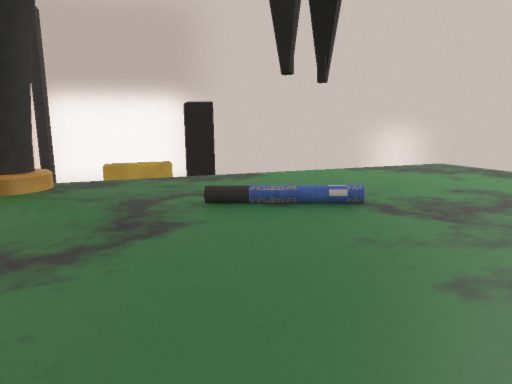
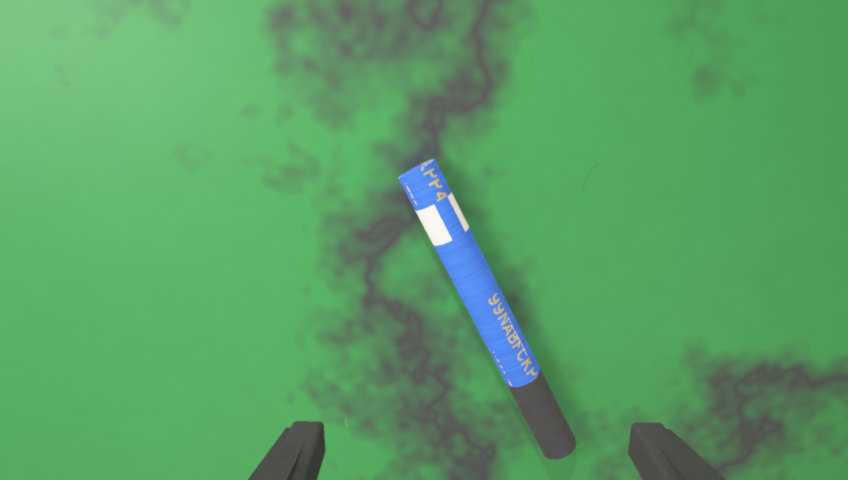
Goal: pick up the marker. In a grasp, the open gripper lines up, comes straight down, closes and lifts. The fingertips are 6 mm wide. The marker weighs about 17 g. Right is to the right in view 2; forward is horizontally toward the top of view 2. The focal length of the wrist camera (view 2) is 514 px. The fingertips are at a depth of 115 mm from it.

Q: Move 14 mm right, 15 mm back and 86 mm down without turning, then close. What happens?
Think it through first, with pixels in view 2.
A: Open fingertips: [406, 332] and [580, 332]
Their height above the table: 23 mm
Way in: clear.
Between the pads: nothing. They close 6 mm short of it.
Answer: The fingers miss it, and close on air.

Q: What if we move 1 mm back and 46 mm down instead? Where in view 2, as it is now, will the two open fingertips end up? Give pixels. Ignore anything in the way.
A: [354, 347] and [573, 347]

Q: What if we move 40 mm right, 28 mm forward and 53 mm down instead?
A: [482, 252] and [704, 251]

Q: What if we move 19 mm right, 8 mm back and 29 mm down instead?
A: [414, 397] and [656, 398]

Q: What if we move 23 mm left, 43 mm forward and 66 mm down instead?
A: [288, 195] and [496, 195]

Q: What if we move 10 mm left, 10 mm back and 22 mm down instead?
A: [305, 416] and [556, 417]

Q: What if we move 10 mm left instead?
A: [280, 436] and [583, 437]
